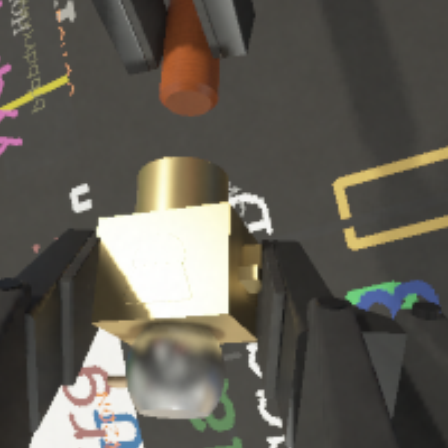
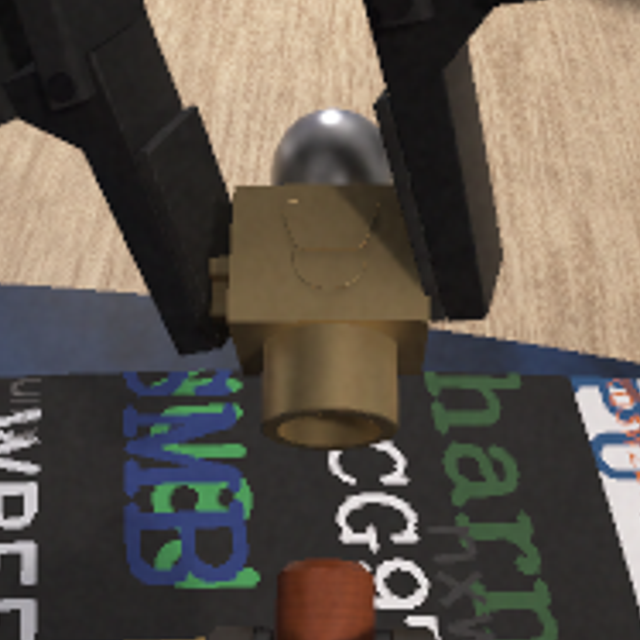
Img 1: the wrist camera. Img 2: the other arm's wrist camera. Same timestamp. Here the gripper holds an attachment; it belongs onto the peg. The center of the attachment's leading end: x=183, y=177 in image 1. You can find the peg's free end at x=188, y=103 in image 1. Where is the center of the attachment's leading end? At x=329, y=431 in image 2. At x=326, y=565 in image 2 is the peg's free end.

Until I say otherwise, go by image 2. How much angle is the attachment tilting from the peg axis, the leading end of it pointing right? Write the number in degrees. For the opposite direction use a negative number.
1
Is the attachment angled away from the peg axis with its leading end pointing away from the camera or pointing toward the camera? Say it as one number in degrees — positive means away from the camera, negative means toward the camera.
0
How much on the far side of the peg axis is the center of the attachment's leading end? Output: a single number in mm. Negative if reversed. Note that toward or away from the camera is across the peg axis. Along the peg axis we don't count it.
0
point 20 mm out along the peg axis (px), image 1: x=183, y=176
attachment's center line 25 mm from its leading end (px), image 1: x=179, y=281
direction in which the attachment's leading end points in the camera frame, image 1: [0.03, -0.93, 0.37]
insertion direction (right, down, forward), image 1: [0.05, -0.93, 0.37]
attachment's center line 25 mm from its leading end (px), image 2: x=331, y=281
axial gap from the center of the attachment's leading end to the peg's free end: 20 mm
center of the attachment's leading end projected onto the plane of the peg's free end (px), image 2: x=326, y=565
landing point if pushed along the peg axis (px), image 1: x=188, y=103
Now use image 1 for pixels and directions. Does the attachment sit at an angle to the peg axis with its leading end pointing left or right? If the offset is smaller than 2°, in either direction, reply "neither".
neither
